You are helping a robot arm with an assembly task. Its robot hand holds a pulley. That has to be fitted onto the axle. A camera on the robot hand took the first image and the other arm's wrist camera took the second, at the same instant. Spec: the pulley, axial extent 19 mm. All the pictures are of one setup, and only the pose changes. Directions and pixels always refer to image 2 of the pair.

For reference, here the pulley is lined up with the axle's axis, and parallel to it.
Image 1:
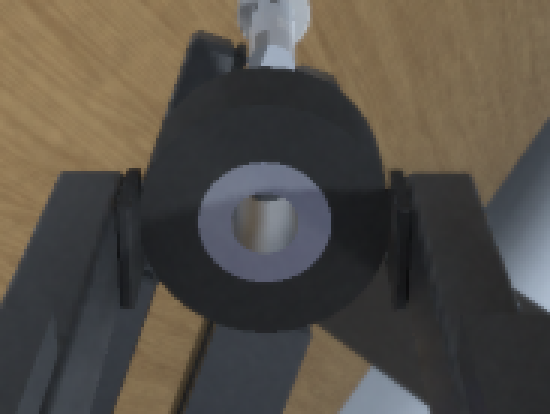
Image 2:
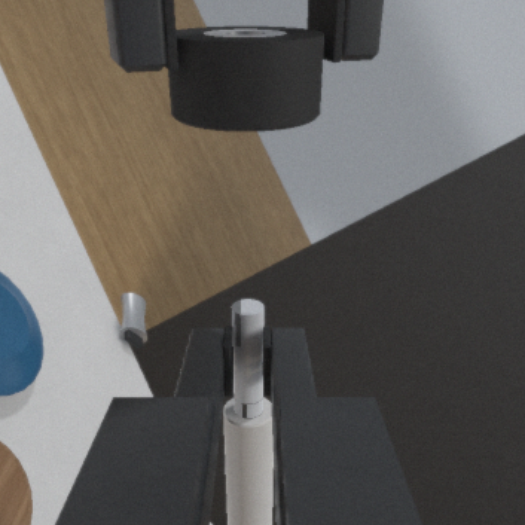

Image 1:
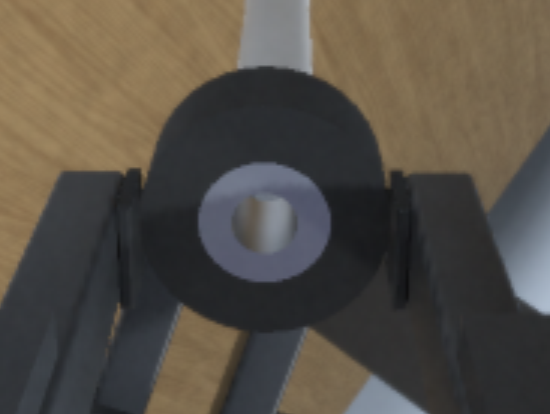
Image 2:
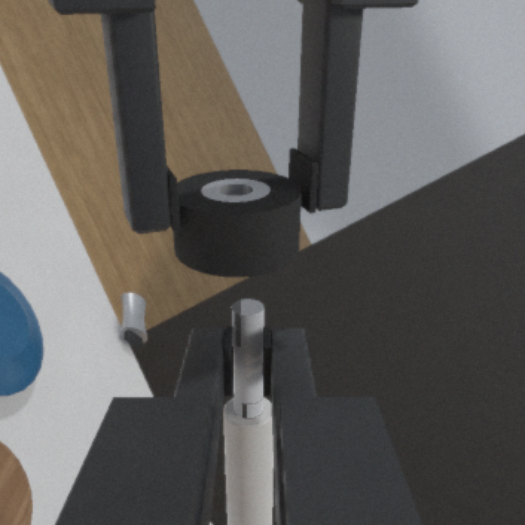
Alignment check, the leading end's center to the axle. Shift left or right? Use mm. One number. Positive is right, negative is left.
2.9
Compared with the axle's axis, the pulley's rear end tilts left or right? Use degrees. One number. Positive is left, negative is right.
0
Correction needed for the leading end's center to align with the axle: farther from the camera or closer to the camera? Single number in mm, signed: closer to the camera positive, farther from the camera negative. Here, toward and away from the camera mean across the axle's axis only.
8.6
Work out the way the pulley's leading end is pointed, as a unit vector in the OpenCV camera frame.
[0.00, 0.86, 0.51]

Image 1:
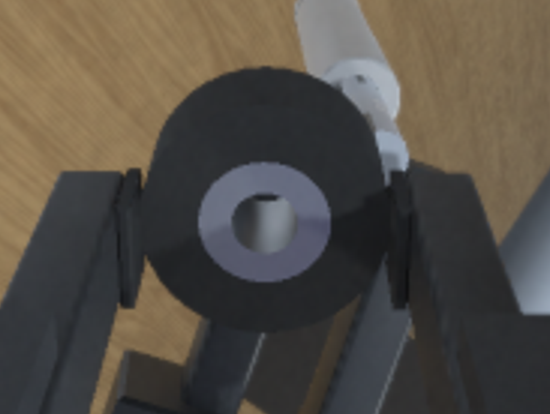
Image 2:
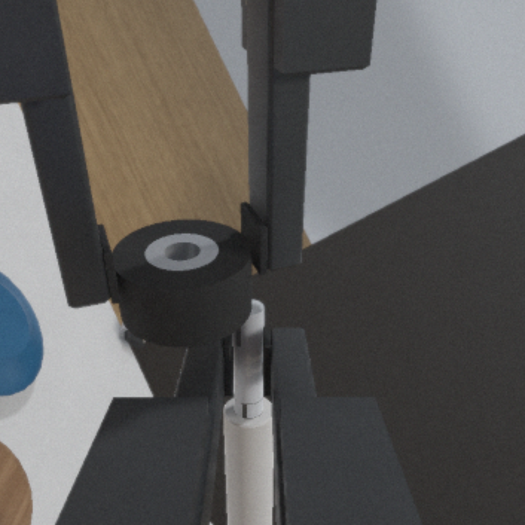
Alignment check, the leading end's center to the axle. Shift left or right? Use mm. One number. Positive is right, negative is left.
17.6
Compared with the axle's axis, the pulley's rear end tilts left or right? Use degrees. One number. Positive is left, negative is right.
1
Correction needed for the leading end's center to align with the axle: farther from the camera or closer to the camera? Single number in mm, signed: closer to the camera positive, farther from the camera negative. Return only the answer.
-6.0
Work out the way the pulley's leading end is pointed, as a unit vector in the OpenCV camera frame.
[0.00, 0.81, 0.58]

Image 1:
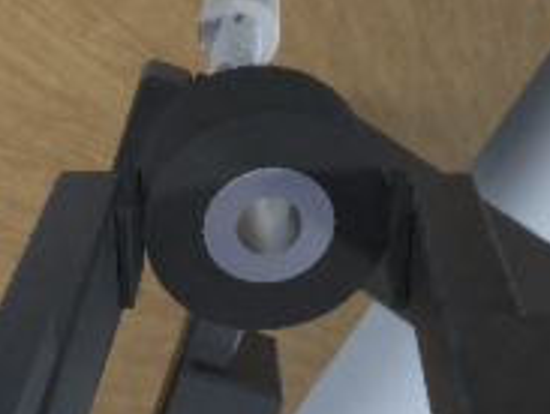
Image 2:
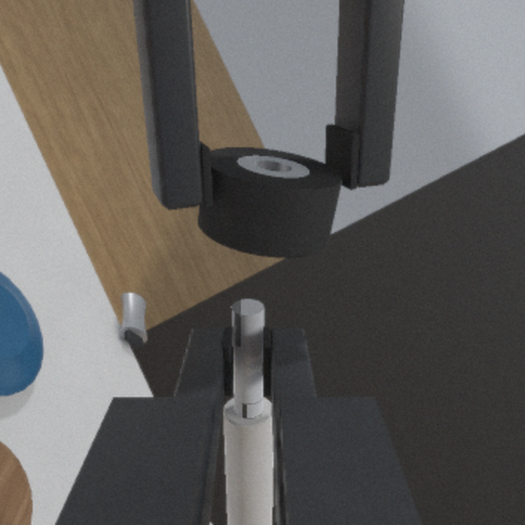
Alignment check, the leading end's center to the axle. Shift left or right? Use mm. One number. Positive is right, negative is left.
-4.5
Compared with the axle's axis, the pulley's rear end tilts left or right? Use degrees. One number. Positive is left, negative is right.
-8
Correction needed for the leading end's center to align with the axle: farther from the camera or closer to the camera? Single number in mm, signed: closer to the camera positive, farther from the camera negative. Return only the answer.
1.5
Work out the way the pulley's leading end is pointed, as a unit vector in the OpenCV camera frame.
[-0.14, 0.87, 0.47]
